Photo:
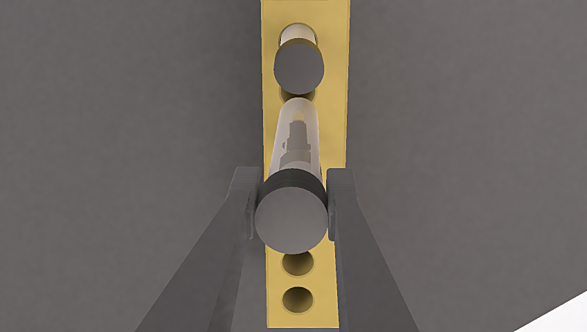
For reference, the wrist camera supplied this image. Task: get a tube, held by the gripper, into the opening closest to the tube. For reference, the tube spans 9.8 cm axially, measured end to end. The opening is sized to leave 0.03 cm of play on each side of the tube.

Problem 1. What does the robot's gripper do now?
It's lined up and straight, so push it straight in.
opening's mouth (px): (298, 91)
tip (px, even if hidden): (298, 115)
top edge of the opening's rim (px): (298, 74)
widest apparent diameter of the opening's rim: 35 px
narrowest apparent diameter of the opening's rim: 34 px
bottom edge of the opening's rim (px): (297, 108)
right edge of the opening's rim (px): (315, 91)
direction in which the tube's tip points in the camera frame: [0.03, -0.33, 0.94]

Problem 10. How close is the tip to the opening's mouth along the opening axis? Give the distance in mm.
Unclear from nearly end-on: roughly 34 to 63 mm. A look from the side would help.
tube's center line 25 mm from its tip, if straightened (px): (299, 135)
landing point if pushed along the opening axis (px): (298, 91)
